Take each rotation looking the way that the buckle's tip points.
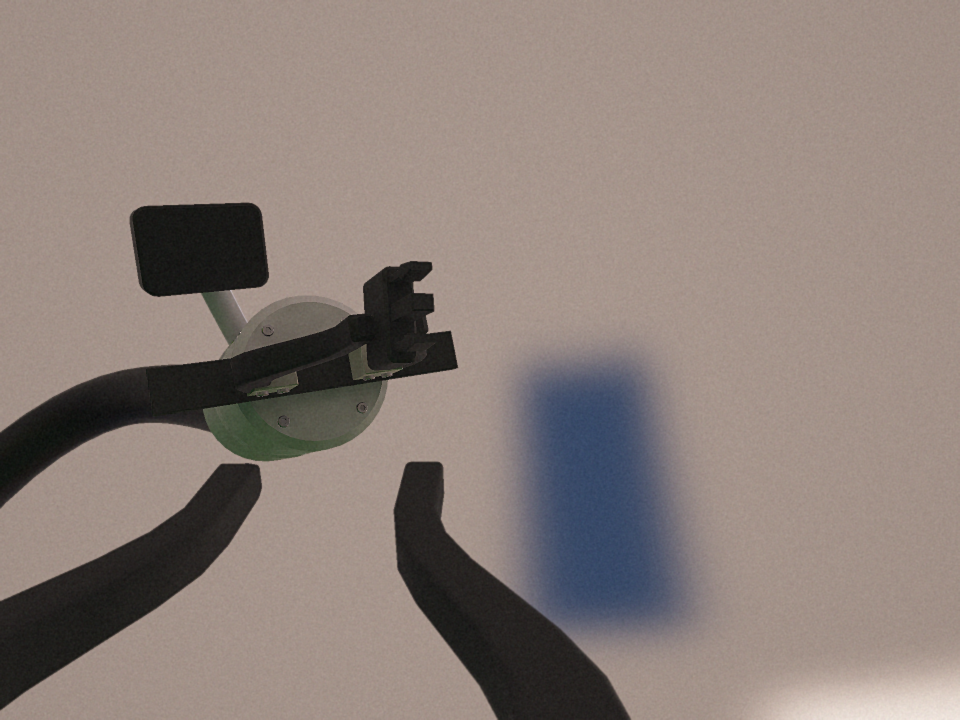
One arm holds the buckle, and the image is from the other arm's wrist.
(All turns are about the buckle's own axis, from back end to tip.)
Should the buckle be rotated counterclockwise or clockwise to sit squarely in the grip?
clockwise

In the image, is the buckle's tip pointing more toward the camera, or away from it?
toward

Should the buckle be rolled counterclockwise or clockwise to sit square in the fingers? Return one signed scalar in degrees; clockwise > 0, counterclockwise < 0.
+7
